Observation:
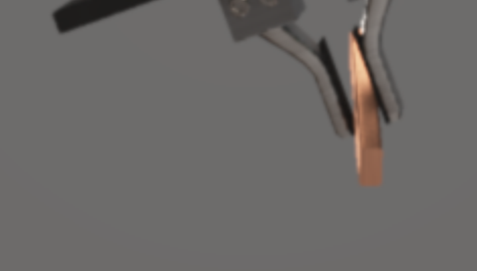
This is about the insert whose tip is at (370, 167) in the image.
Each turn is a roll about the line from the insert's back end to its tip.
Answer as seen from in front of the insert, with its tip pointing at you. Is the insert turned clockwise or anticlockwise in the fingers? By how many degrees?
22° clockwise
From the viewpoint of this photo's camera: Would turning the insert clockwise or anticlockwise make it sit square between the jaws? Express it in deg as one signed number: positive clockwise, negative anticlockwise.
-22
